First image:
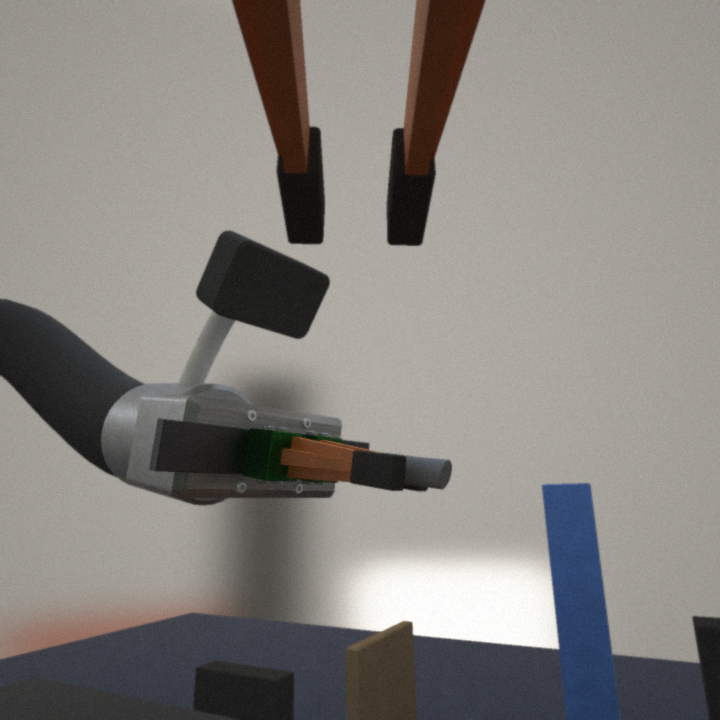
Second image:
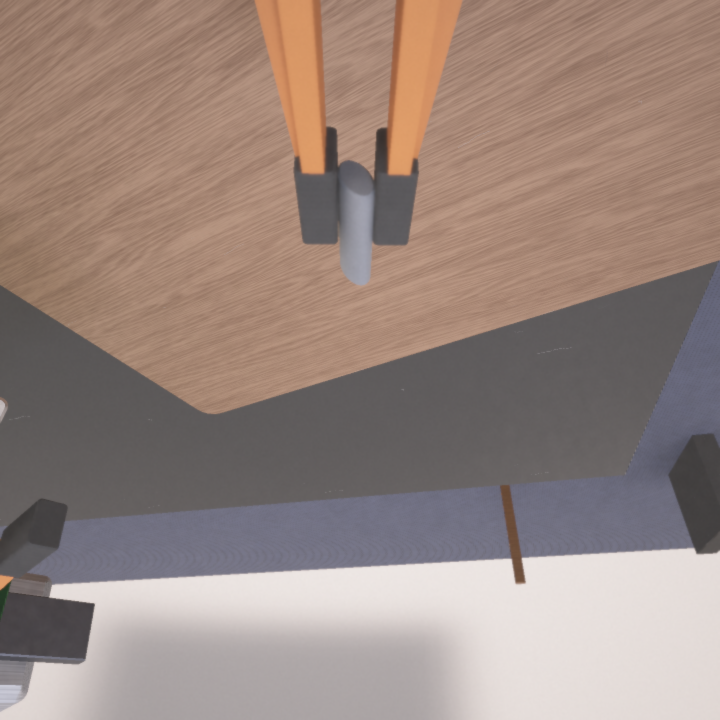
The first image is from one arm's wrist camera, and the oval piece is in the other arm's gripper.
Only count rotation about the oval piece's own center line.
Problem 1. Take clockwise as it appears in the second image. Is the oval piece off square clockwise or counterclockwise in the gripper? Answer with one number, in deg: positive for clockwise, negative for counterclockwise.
-25
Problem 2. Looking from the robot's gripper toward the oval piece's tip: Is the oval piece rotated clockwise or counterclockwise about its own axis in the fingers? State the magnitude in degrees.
25° counterclockwise
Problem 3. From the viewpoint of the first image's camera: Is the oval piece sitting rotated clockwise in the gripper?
Yes
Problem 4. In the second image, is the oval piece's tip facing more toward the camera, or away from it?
Away
